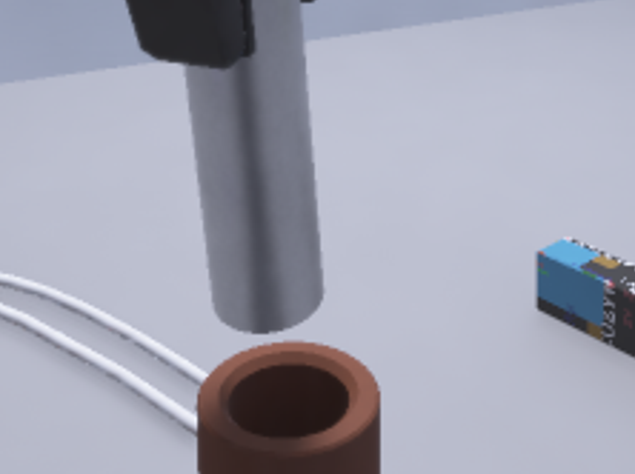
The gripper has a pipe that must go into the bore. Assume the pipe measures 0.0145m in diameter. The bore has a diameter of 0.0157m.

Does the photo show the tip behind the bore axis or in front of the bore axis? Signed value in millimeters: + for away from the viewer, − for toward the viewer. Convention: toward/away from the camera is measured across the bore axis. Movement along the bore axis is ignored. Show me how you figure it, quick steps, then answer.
Tip at [268, 294], bore at [288, 391]
Gap along the axis ≈ 11.8 mm
Pushed straight in, it lands at [269, 378]
Its miss has a component of 13.9 px away from the viewer
Scale that way ≈ 4.75 px/mm
Offset = 13.9 / 4.75 = 2.9 mm
So: 2.9
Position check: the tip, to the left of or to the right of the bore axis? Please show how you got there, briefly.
Tip at [268, 294], bore at [288, 391]
Gap along the axis ≈ 11.8 mm
Pushed straight in, it lands at [269, 378]
Its miss has a component of 19.1 px to the left
Scale that way ≈ 7.74 px/mm
Offset = 19.1 / 7.74 = 2.5 mm
So: Left
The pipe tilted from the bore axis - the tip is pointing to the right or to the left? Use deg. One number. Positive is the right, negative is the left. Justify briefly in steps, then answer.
Tip at [268, 294]
30 mm back along its center line: [247, 84]
If it were straight, that would be at [265, 69]
The difference has a component of 17.6 px to the left
At about 8.16 px/mm, that's 17.6 / 8.16 = 2.2 mm
Its rear end leans asin(2.2 / 30) = 4° that way, so its tip points to the right
So: 4
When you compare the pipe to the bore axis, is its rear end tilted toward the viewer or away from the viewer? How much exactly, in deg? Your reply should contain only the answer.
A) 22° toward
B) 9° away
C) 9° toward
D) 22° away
C
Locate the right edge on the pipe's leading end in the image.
[324, 288]
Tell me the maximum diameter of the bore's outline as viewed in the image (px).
122
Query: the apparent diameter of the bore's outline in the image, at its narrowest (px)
76
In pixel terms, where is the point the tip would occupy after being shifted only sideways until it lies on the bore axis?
[287, 305]
